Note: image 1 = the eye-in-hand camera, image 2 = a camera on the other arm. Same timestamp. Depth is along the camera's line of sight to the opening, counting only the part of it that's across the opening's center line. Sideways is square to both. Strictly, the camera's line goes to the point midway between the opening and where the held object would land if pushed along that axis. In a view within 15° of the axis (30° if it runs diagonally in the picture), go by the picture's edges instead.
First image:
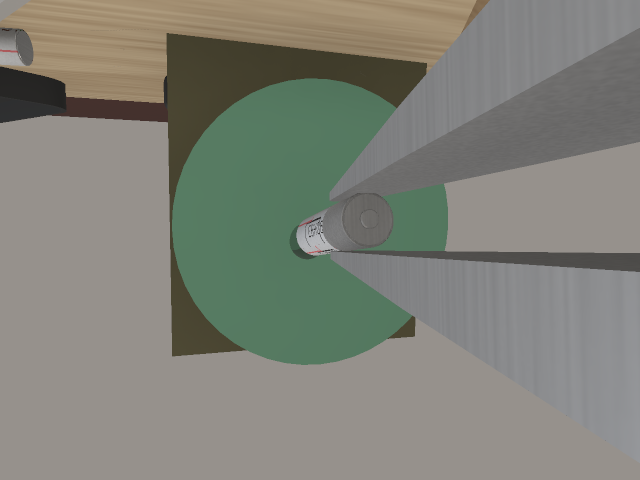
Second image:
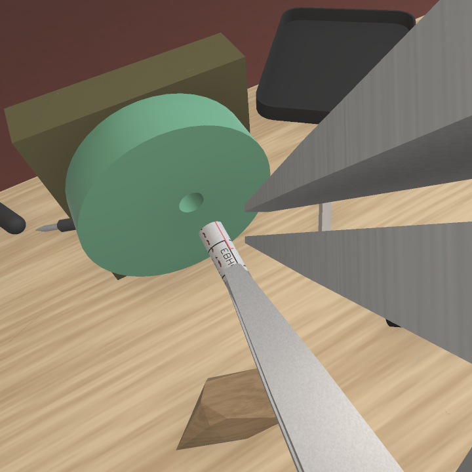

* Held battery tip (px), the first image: [315, 235]
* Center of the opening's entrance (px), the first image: [307, 240]
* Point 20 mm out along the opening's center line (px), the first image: [321, 246]
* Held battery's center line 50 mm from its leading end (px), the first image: [368, 219]
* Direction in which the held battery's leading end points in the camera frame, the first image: [-0.28, 0.07, 0.96]
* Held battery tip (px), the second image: [209, 228]
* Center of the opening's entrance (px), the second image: [191, 202]
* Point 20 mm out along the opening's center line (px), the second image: [205, 227]
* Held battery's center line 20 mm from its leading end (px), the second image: [226, 258]
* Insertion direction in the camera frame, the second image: [-0.46, -0.72, 0.52]
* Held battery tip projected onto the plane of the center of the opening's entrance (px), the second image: [196, 205]
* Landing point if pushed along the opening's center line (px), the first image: [302, 231]
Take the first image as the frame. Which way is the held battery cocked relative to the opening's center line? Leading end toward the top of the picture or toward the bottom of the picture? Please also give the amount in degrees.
Down, 9.7°
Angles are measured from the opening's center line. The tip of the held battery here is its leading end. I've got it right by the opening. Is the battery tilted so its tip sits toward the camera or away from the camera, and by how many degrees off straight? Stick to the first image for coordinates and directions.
Tip away from the camera, 4.0°
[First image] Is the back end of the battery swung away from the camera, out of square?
No
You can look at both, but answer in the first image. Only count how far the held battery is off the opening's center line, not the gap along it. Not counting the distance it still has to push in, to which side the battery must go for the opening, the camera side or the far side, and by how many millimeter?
To the far side, 3.5 mm.
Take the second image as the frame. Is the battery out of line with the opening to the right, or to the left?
right
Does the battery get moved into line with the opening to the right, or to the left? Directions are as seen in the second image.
left
